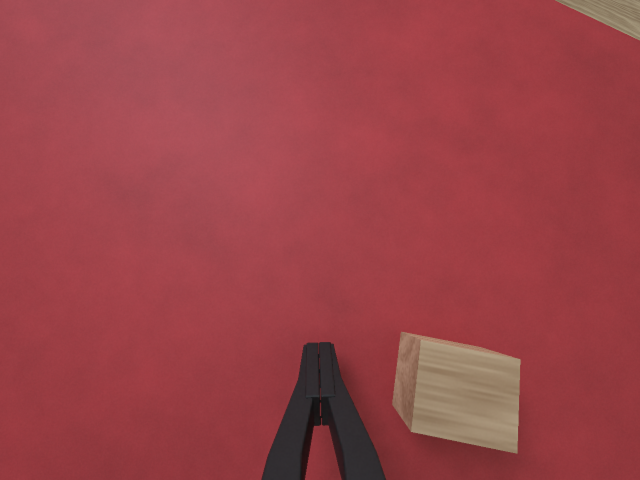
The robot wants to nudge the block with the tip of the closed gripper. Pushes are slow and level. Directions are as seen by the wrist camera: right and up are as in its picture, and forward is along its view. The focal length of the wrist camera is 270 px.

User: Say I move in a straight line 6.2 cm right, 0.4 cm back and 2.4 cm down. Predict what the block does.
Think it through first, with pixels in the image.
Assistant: The push goes from [318, 355] to [436, 405].
In the image, it goes mostly right.
The center of mass is at [450, 383]. Projected to the push's height, it's at [446, 380].
The push's line passes below the center of mass.
Pushing right, below the center of mass, turns it counterclockwise.
Answer: It slides, and turns counterclockwise by about 45° (seen from above).

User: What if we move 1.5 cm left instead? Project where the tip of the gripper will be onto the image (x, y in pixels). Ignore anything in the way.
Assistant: [290, 355]

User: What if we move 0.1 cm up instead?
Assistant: [318, 354]
